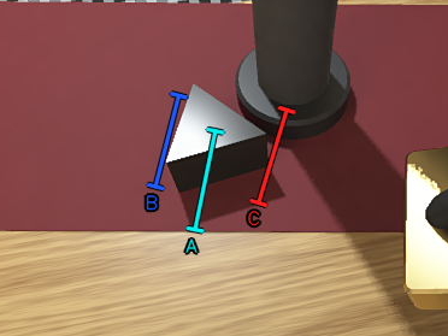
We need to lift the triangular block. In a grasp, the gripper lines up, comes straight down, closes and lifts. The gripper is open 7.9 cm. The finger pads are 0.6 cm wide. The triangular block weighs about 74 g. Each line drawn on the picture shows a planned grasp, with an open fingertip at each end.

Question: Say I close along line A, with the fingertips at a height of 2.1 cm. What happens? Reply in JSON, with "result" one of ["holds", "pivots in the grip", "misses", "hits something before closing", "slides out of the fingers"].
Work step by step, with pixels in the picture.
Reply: Open fingertips: [195, 229] and [215, 130]
Way in: a finger hits the triangular block at [208, 112].
Answer: {"result": "hits something before closing"}
